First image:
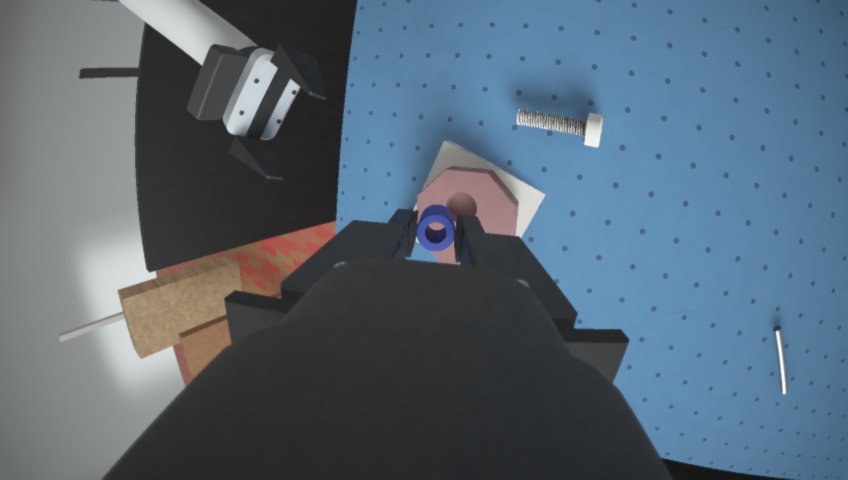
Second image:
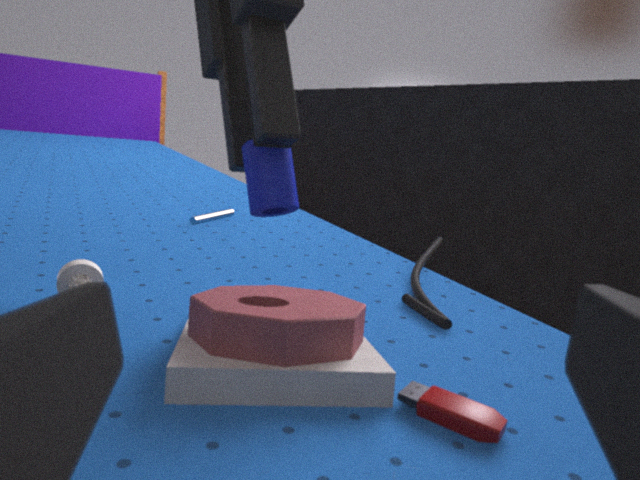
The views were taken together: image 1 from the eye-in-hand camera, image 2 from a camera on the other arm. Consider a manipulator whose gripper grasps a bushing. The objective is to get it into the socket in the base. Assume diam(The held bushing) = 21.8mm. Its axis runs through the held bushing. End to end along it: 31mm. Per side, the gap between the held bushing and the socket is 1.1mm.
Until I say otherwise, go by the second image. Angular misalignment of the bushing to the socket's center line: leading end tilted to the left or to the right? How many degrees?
11 deg right
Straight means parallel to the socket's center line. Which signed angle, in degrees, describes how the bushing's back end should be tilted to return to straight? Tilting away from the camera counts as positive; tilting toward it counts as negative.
-15°
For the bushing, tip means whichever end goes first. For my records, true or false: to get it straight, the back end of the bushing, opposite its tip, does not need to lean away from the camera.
True
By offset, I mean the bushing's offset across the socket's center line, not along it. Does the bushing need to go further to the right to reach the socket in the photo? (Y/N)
N
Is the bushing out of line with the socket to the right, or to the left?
right
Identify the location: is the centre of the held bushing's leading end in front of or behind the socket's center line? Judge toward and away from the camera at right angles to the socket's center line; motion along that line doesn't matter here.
in front
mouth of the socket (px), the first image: [461, 208]
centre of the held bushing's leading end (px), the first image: [436, 221]
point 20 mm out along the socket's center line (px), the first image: [453, 214]
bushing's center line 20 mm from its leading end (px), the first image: [436, 228]
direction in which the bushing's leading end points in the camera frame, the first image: [0.06, -0.25, 0.97]
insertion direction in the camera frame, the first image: [0.37, -0.29, 0.88]
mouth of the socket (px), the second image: [263, 301]
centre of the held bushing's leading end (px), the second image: [274, 211]
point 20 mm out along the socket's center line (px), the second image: [266, 257]
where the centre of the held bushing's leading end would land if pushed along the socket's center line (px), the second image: [267, 303]
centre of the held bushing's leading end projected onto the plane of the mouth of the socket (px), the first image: [455, 207]
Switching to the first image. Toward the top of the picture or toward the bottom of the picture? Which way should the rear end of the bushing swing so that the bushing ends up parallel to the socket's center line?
down
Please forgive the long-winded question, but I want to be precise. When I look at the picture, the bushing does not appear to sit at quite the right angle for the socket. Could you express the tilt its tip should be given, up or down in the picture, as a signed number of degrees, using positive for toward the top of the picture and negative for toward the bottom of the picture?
+3°
